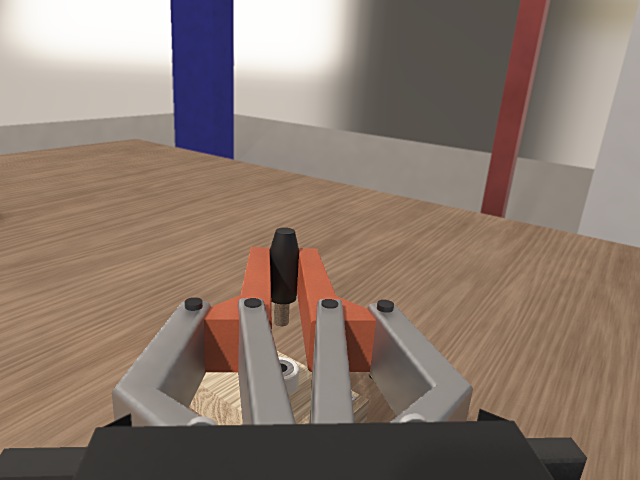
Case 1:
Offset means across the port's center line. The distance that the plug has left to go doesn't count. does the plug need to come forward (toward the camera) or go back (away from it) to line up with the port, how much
back, 2.6 mm
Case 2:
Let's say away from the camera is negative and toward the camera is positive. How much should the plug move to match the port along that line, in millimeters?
-2.6 mm
